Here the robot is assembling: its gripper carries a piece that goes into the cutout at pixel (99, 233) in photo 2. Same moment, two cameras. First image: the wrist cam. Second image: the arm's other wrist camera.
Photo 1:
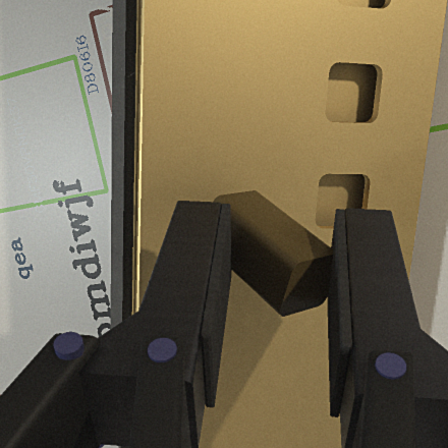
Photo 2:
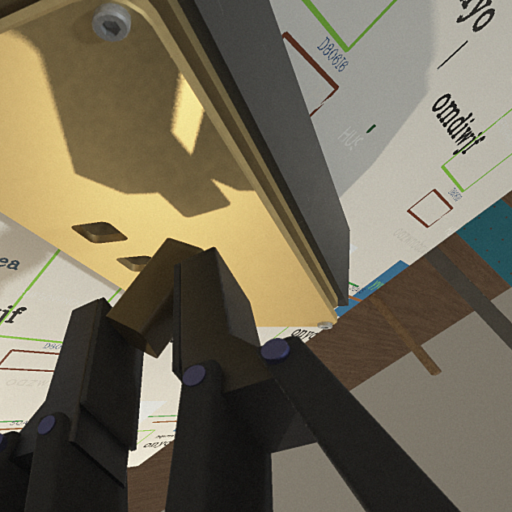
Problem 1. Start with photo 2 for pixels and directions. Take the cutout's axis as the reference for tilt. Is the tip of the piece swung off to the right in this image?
Yes.
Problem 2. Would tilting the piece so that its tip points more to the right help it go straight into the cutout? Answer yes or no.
no
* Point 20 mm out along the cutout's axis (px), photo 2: (90, 293)
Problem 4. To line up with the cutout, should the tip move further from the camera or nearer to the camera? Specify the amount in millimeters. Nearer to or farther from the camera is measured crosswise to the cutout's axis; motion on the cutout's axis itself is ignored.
Further, 19 mm
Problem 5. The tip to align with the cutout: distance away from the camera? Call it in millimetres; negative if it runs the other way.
19
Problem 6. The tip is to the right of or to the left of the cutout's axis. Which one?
Right
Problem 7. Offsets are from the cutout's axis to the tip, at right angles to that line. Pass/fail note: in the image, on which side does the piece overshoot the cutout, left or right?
Right
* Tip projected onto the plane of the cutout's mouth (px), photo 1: (219, 207)
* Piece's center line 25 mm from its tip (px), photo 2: (137, 329)
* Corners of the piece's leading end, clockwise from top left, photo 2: (164, 235), (205, 249), (217, 280), (178, 266)
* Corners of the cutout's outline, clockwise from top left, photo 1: (319, 173), (371, 174), (364, 228), (314, 228)
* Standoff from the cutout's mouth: 12 mm
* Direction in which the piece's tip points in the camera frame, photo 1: [-0.57, -0.52, 0.64]
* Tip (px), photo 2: (191, 258)
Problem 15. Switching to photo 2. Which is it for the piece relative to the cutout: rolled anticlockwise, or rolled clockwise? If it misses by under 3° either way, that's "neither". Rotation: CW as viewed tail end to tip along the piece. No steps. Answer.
neither
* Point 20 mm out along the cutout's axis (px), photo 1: (378, 219)
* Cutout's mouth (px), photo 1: (342, 201)
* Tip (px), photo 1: (231, 218)
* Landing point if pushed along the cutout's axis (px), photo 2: (195, 218)
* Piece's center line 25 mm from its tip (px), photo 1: (301, 277)
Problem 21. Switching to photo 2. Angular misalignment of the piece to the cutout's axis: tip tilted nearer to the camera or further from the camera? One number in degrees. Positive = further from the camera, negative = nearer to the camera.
3.9
